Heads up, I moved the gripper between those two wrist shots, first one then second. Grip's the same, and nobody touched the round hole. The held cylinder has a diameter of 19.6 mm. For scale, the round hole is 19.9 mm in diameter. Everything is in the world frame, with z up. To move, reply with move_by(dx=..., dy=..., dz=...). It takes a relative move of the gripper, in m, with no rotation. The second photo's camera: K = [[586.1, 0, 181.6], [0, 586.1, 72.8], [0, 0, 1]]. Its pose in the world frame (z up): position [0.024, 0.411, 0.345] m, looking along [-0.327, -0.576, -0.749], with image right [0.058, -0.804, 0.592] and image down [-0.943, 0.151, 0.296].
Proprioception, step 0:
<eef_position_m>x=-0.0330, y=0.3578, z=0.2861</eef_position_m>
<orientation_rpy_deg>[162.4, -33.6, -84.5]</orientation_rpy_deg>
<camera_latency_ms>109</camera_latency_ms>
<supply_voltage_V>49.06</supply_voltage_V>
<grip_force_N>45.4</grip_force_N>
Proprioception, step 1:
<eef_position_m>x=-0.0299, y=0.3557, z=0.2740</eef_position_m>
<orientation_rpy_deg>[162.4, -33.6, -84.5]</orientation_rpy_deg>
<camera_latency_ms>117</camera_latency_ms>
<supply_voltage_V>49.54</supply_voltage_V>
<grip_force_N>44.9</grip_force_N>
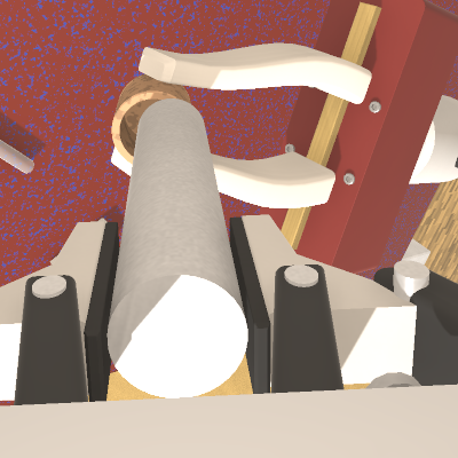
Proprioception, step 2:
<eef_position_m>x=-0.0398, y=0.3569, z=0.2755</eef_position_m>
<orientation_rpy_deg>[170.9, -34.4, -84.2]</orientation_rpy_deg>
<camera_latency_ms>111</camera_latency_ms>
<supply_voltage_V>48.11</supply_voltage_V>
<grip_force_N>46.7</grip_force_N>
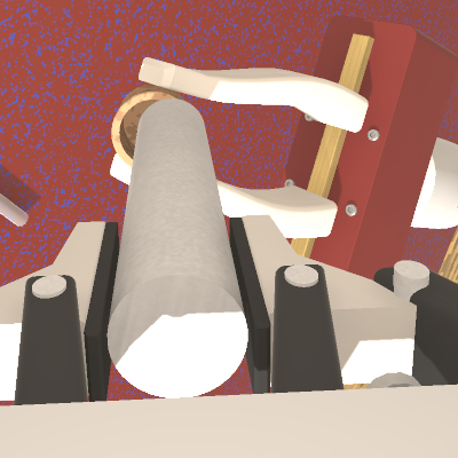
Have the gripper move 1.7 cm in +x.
move_by(dx=0.0170, dy=0.0000, dz=0.0000)
